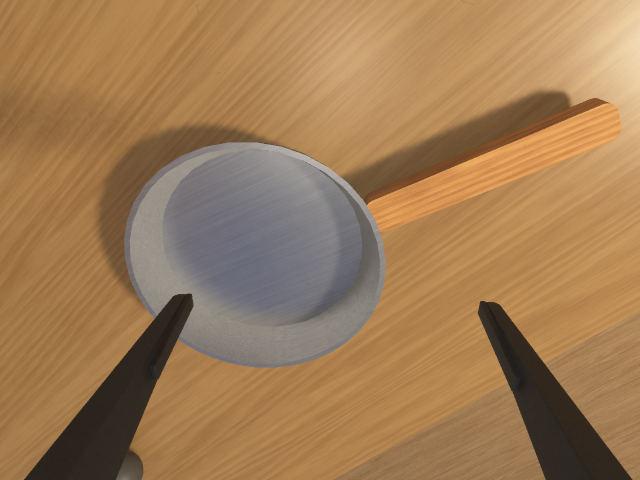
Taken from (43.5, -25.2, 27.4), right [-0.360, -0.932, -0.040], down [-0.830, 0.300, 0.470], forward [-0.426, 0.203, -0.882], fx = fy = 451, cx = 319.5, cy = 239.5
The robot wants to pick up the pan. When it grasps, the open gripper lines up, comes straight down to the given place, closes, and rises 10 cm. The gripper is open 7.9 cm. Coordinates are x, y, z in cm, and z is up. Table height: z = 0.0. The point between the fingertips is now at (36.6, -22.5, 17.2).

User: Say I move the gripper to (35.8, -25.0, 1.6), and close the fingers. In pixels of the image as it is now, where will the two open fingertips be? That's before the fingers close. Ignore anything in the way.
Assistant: (315, 141) and (452, 143)

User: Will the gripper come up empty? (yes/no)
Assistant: yes
